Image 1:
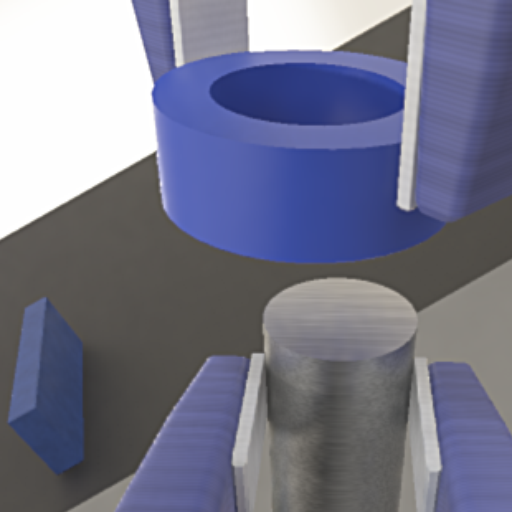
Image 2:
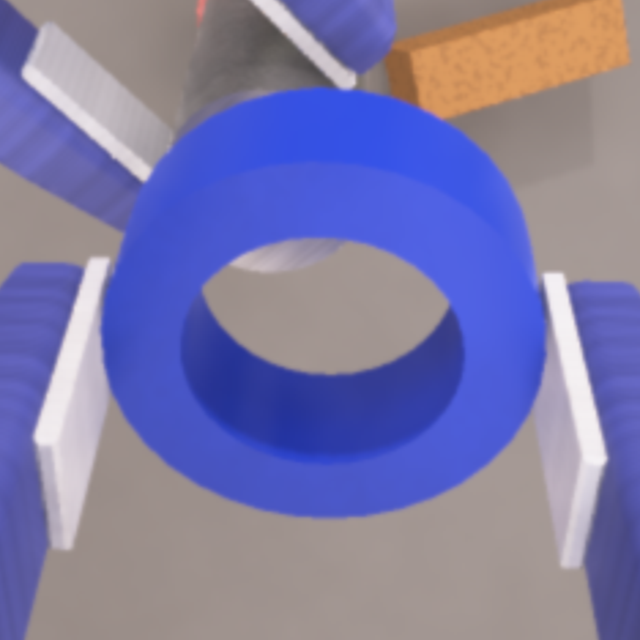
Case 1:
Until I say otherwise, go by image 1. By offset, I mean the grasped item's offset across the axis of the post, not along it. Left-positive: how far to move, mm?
-5 mm
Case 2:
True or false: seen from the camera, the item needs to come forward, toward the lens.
True
